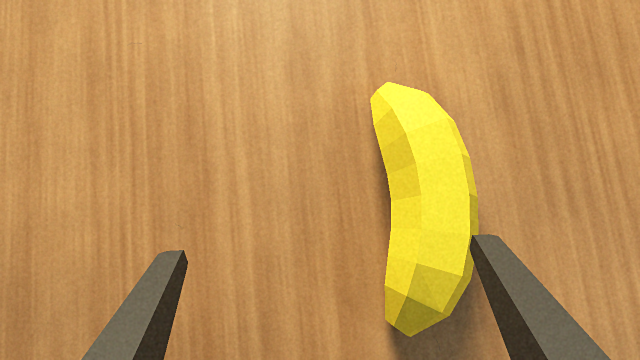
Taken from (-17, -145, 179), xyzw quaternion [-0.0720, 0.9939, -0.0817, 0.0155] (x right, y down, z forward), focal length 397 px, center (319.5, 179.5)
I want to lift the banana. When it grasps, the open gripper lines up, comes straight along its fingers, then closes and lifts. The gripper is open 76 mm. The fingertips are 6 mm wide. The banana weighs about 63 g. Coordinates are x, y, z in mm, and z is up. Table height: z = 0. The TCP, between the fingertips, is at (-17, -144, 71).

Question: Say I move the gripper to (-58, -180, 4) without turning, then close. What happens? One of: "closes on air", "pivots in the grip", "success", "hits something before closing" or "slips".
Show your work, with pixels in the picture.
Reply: Open fingertips: (345, 185) and (517, 176)
Their height above the table: 4 mm
Way in: clear.
The fingers overlap it by 39 mm from their tips.
Width at the pads: 36 mm
Once gripped, the pads press on it head-on.
Weight: about 63 g
Center of mass: (424, 199)
The pads can hold that.
Answer: success

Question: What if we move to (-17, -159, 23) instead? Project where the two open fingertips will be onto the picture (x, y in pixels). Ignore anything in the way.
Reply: (236, 214) and (430, 204)

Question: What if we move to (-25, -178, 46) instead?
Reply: (253, 159) and (476, 147)

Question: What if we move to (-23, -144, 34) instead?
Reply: (240, 257) and (452, 246)

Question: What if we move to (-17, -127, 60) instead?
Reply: (188, 314) and (451, 301)
